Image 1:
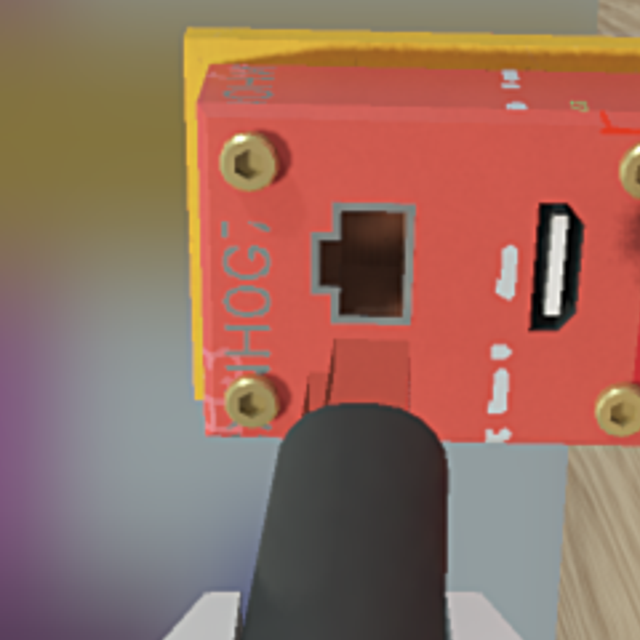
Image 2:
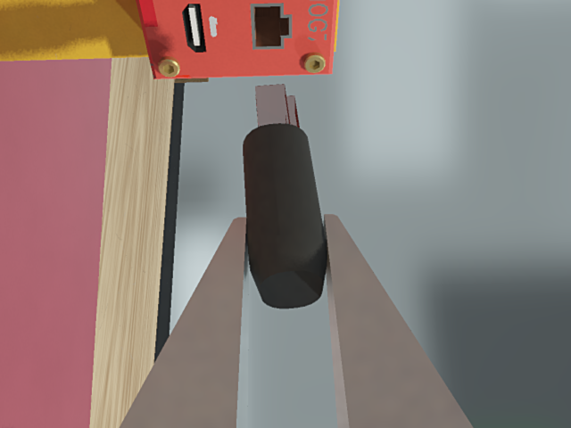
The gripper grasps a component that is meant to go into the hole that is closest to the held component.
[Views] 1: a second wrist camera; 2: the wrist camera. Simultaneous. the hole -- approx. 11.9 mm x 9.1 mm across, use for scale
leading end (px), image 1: (371, 397)
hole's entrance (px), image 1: (372, 264)
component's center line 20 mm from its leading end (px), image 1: (359, 513)
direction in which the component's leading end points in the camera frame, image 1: [0.06, -0.51, 0.86]
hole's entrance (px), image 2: (267, 27)
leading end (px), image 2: (270, 105)
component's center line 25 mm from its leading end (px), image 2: (279, 183)
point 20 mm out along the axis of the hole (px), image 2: (269, 72)
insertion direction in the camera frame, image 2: [-0.04, -0.77, 0.63]
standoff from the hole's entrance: 32.2 mm
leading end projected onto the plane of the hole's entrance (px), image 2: (267, 26)
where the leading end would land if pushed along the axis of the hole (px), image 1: (372, 265)

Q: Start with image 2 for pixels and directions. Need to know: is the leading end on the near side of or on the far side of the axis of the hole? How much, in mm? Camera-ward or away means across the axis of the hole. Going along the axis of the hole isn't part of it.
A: 0.0 mm

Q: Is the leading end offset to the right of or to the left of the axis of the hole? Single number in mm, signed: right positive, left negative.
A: 0.0

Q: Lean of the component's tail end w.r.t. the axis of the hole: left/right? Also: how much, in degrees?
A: 3° right

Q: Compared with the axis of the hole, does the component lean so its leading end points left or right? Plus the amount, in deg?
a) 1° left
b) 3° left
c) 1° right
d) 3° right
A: b

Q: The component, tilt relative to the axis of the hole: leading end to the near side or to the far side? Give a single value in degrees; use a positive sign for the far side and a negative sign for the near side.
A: +1

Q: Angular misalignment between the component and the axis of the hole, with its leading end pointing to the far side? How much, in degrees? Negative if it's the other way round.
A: +1

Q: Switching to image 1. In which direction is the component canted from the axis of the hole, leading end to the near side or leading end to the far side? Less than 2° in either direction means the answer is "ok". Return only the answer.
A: ok
